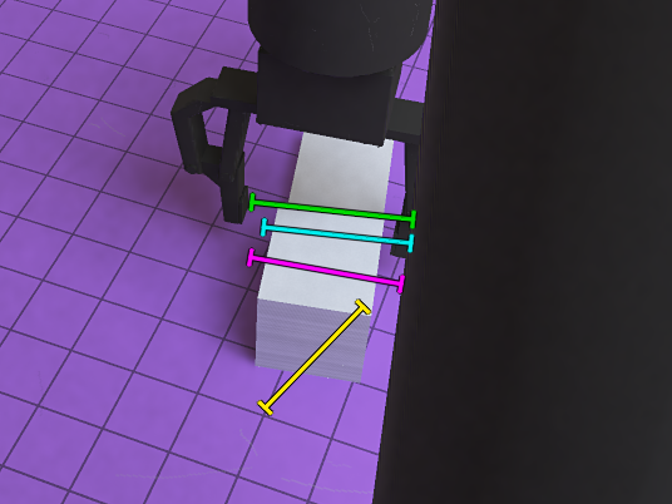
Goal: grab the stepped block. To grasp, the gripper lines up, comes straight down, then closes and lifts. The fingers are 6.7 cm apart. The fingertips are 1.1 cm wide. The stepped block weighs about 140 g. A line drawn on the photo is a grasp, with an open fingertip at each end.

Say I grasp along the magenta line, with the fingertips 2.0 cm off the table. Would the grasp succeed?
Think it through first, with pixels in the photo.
Open fingertips: (250, 257) and (401, 284)
Way in: clear.
The fingers overlap it by 2.8 cm from their tips.
Width at the pads: 4.5 cm
Once gripped, the pads press on it head-on.
Weight: about 140 g
Center of mass: (324, 265), 0.3 cm horizontally from the middle of where it's gripped
The pads can hold that.
Answer: Yes
